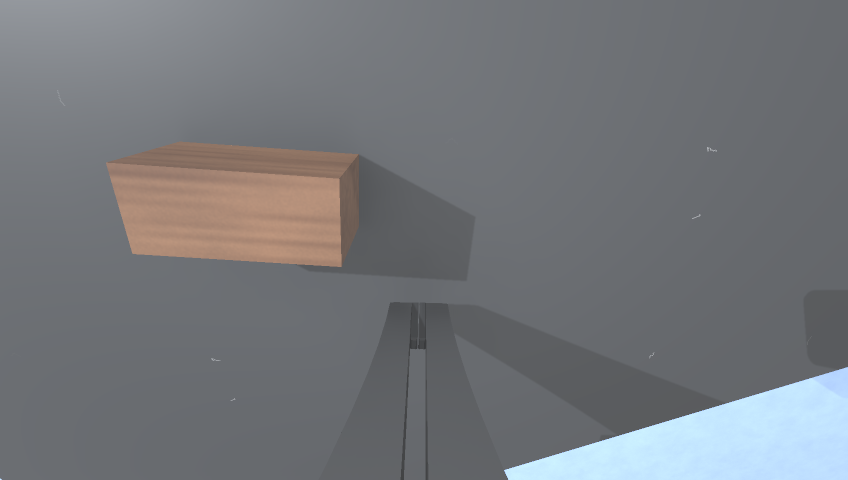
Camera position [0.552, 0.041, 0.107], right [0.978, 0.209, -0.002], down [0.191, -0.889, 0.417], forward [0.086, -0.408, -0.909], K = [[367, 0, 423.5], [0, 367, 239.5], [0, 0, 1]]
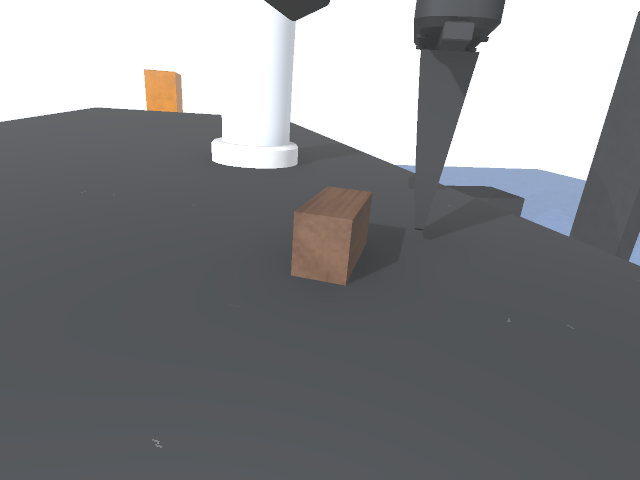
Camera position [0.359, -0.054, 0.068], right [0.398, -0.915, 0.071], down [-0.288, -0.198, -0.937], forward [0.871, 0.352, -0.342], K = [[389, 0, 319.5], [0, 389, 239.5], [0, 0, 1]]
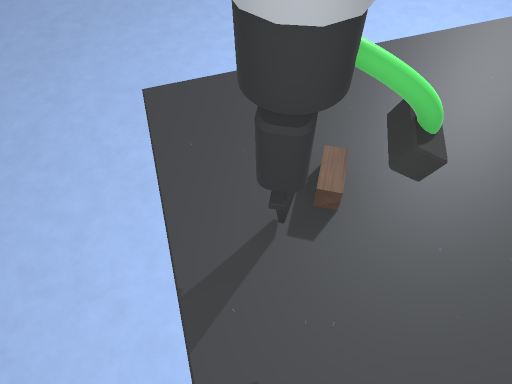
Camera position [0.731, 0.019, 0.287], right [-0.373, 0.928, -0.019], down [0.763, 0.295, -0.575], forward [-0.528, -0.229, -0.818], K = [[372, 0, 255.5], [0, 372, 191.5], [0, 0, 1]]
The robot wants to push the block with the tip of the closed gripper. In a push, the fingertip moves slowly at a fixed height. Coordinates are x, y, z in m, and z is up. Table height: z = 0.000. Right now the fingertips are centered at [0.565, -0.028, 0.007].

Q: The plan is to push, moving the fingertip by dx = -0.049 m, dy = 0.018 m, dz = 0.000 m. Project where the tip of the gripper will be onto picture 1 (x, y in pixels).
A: [269, 226]

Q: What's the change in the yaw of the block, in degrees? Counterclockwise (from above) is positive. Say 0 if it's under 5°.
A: 0
